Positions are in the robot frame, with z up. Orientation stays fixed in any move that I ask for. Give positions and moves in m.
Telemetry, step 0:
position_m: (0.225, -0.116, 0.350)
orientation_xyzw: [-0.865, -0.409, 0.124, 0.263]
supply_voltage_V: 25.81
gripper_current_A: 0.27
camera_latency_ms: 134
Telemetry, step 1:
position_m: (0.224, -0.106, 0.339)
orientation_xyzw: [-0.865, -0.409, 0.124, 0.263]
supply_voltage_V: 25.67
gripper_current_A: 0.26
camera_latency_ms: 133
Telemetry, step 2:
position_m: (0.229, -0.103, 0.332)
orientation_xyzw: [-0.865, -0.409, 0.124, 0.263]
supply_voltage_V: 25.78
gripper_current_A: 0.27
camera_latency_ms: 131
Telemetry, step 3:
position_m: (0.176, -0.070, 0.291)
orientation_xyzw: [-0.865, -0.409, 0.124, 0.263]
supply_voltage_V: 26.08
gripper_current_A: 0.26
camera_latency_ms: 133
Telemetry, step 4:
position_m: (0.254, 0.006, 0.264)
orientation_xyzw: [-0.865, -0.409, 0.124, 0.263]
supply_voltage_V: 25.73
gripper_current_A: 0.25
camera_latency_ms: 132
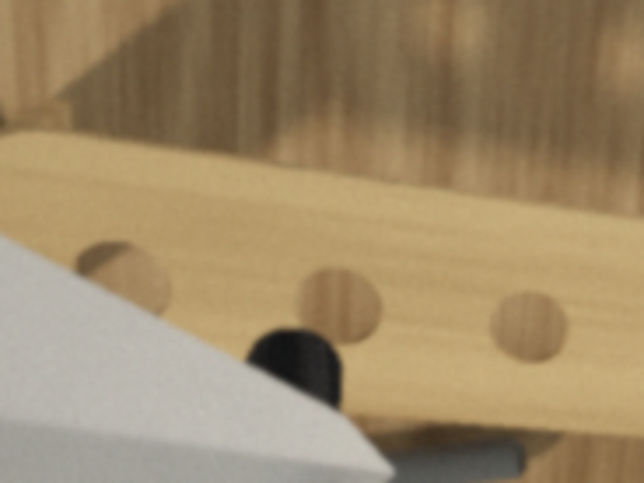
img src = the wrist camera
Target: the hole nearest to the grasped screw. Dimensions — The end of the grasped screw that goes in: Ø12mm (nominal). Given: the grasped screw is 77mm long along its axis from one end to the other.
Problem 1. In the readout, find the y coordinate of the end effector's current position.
0.006 m
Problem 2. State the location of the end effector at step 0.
(0.225, -0.116, 0.350)
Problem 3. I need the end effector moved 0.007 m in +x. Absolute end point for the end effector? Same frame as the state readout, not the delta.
(0.261, 0.006, 0.264)
